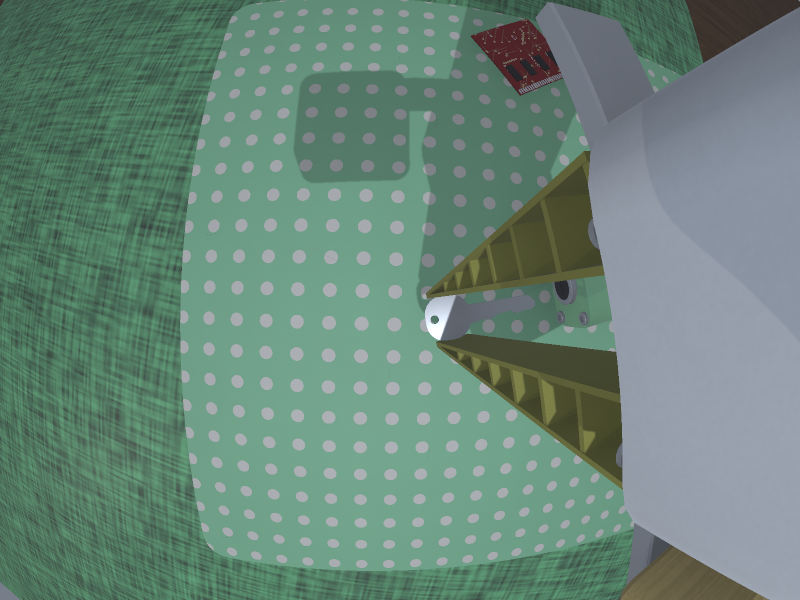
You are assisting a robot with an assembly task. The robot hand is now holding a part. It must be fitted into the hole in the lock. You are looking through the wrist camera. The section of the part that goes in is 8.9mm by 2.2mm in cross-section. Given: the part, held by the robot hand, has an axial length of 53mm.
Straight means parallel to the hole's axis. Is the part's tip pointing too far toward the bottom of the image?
Yes
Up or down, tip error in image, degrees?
Down 4°
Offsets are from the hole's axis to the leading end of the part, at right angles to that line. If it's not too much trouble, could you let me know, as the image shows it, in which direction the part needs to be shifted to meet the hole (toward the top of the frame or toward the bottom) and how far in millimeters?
Toward the top of the frame, 4.9 mm
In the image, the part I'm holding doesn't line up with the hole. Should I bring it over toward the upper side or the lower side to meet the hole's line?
upper
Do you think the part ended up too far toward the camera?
Yes
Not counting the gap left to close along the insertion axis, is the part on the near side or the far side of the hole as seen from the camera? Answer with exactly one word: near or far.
near
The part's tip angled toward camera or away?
toward
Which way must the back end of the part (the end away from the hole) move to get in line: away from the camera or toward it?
Toward it
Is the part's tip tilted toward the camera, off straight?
Yes.
